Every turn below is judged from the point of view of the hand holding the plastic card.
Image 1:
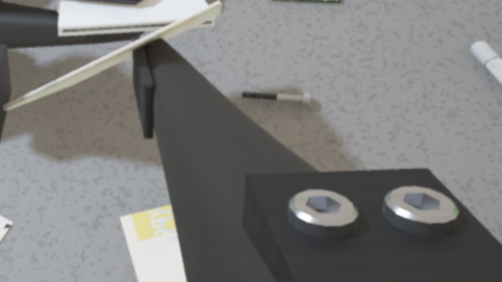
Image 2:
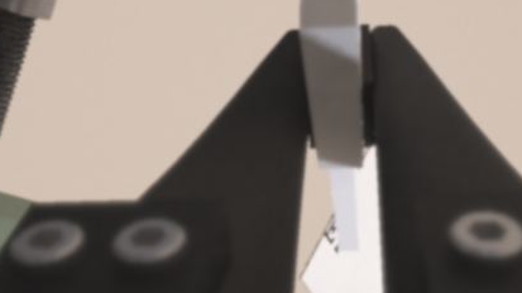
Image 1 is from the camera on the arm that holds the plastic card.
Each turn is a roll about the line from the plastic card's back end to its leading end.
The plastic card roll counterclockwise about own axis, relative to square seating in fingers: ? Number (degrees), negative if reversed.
+23
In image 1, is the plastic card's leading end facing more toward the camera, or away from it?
Away
